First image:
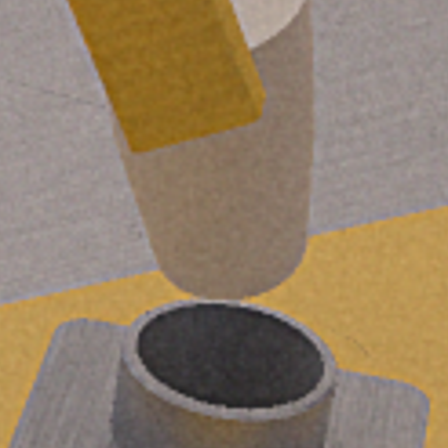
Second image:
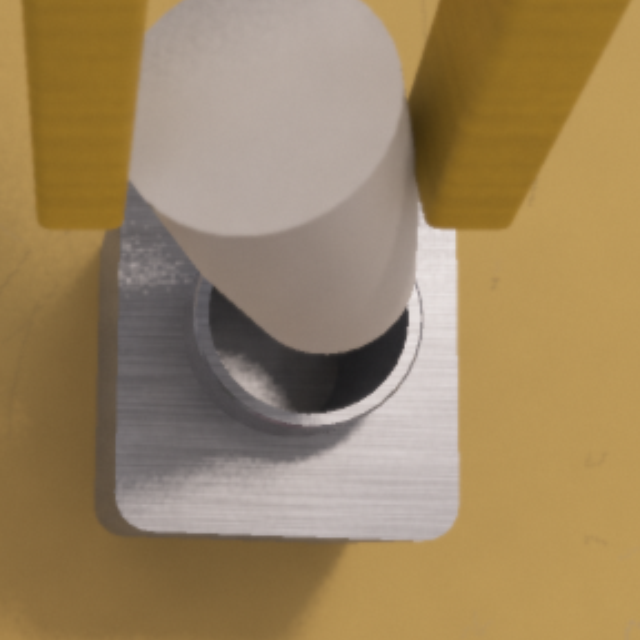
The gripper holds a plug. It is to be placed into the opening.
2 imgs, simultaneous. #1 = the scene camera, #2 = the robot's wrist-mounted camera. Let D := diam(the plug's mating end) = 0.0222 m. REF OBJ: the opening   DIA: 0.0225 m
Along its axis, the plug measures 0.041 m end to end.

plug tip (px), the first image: (230, 243)
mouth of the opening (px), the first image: (230, 354)
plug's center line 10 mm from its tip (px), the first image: (222, 184)
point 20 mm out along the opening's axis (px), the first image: (254, 211)
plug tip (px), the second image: (327, 272)
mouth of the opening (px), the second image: (308, 314)
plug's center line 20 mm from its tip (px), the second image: (295, 198)
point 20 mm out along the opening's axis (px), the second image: (343, 285)
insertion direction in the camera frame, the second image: [0.05, 0.15, 0.99]
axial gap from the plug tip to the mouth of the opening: 15.6 mm
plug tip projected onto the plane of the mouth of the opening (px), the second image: (301, 296)
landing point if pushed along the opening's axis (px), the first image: (212, 354)

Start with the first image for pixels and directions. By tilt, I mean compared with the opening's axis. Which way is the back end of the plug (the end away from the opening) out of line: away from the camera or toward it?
Toward it

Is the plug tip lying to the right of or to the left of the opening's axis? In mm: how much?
2.1 mm left

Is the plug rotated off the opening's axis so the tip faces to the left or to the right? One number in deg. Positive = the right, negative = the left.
11.2

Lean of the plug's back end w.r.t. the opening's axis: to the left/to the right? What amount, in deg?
11.2° left

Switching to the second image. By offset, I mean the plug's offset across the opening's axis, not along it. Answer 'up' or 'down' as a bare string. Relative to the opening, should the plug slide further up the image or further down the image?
down
